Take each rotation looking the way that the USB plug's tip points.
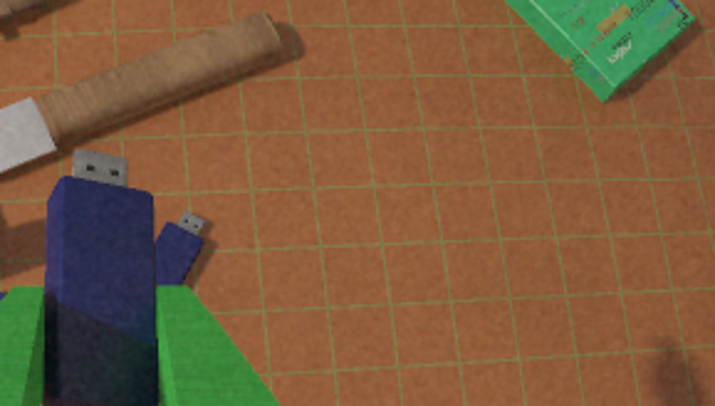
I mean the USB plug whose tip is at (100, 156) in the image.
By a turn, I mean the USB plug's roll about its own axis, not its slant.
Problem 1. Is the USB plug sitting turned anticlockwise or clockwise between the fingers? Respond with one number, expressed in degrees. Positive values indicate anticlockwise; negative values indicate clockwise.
-19.2
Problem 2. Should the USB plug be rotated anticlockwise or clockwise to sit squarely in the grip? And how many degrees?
anticlockwise, 19.2°
